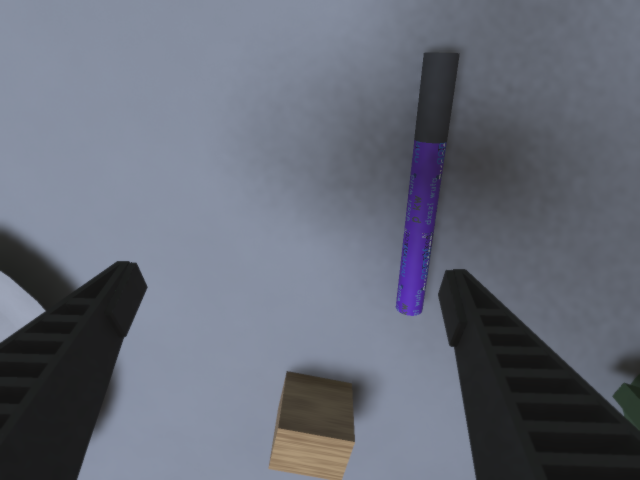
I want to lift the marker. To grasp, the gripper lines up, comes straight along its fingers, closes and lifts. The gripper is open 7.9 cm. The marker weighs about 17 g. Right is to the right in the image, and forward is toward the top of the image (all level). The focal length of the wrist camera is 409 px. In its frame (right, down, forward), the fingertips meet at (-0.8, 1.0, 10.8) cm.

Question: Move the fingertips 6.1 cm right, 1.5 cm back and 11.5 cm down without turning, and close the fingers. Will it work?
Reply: Yes.
